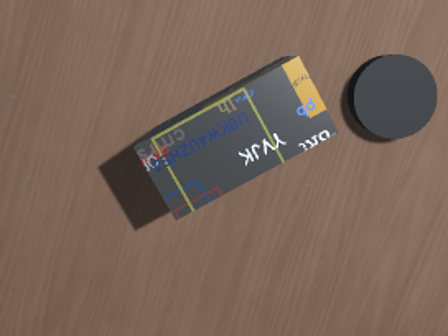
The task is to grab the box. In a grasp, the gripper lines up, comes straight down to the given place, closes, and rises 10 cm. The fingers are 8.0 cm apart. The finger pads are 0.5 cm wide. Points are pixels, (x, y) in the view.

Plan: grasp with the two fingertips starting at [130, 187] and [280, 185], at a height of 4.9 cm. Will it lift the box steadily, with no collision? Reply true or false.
false
